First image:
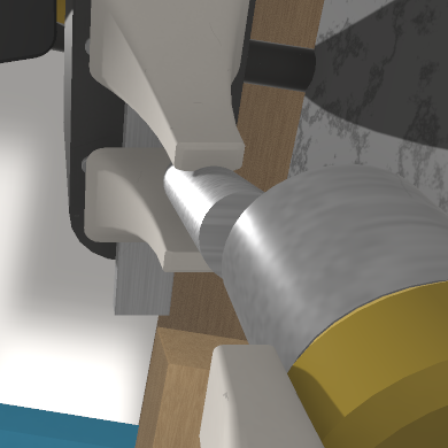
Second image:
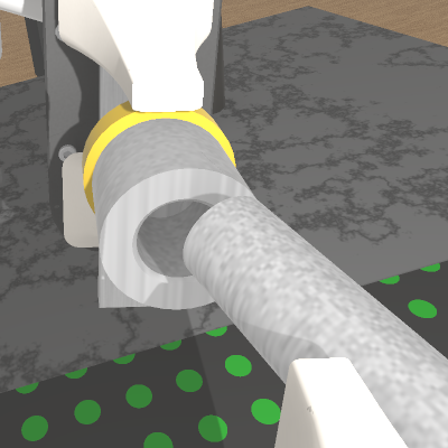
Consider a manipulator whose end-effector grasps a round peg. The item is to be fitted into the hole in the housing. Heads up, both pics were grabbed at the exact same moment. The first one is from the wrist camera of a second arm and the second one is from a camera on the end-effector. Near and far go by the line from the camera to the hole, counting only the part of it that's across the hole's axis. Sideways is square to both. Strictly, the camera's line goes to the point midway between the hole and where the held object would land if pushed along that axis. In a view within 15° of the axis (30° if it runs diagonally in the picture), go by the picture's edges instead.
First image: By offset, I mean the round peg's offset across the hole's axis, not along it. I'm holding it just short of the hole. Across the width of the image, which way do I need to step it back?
To the right.

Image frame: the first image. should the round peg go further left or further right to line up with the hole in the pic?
further right

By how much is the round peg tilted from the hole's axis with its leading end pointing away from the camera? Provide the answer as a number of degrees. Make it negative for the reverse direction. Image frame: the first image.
-21

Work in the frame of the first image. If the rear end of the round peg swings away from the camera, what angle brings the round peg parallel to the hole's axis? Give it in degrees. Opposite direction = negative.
-21
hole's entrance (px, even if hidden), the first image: (327, 255)
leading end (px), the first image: (247, 238)
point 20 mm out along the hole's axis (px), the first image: (267, 172)
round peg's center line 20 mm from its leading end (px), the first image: (217, 207)
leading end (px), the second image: (225, 237)
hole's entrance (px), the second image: (183, 243)
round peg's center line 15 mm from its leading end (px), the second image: (308, 320)
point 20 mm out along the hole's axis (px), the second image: (219, 343)
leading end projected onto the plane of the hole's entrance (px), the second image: (209, 205)
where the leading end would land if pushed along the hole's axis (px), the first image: (269, 278)

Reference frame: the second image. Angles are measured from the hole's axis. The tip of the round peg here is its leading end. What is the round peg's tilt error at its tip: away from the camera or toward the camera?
The tip is off by 14° toward the camera.

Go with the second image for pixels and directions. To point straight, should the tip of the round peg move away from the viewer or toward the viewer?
away
